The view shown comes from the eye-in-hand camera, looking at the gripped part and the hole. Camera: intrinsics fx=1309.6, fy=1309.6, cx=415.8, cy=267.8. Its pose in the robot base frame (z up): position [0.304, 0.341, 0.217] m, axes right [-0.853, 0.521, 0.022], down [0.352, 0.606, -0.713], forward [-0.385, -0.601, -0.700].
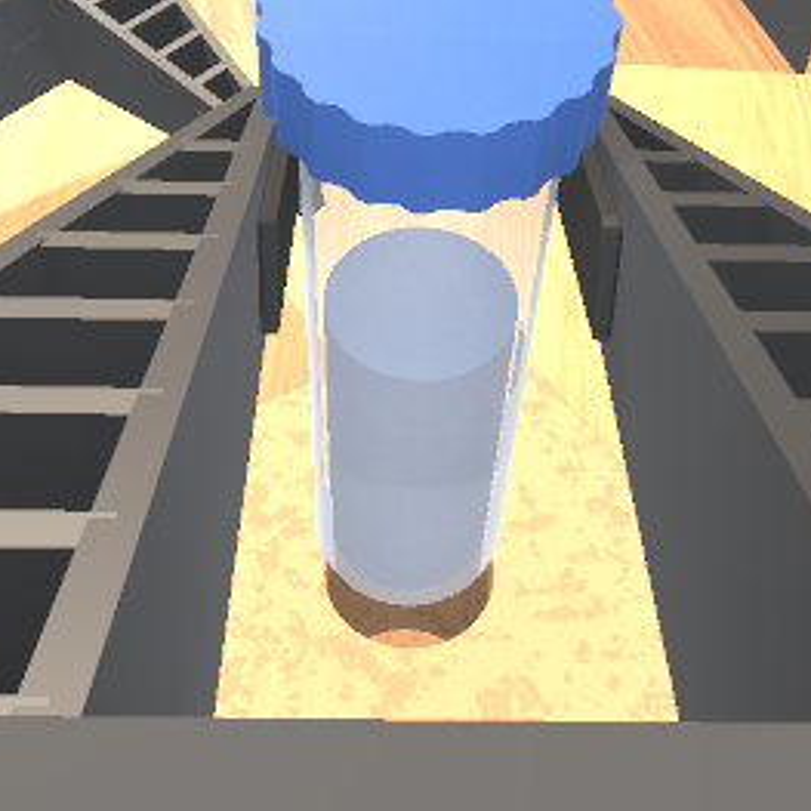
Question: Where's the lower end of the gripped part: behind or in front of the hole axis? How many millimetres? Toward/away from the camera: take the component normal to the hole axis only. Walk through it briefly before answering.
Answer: Leading end at x=407, y=523, hole at x=409, y=571
Gap along the axis ≈ 29.0 mm
Pushed straight in, it lands at x=404, y=619
Its miss has a component of 48.1 px toward the viewer
Scale that way ≈ 4.97 px/mm
Offset = 48.1 / 4.97 = 9.7 mm
=> In front, 9.7 mm

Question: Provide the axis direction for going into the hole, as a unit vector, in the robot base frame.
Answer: [0.00, 0.00, -1.00]

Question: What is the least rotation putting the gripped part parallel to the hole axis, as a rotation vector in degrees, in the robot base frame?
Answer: [5, -2, 0]

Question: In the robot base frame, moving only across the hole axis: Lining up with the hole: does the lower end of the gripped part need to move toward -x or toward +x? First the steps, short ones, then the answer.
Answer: Move to the right ≈ 0.5 mm, along [-0.84, 0.54, 0.00]
Move away from the viewer ≈ 9.7 mm, along [-0.54, -0.84, 0.00]
x: 0.5 × -0.84 + 9.7 × -0.54 = -5.7 mm
=> -x

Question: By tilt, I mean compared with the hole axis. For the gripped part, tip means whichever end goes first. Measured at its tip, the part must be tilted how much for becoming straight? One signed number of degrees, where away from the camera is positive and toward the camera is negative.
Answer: -6°

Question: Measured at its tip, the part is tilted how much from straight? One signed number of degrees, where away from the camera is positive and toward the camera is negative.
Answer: +6°

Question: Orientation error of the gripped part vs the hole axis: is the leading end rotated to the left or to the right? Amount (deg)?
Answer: Left, 1°

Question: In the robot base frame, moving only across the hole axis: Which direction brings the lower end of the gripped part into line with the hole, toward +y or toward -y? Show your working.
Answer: Move to the right ≈ 0.5 mm, along [-0.84, 0.54, 0.00]
Move away from the viewer ≈ 9.7 mm, along [-0.54, -0.84, 0.00]
y: 0.5 × 0.54 + 9.7 × -0.84 = -7.9 mm
=> -y
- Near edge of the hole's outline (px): x=406, y=648
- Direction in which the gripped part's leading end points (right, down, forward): [-0.03, 0.64, 0.77]
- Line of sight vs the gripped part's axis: 29°
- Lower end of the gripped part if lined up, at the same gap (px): x=412, y=474
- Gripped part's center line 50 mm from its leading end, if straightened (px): x=414, y=305
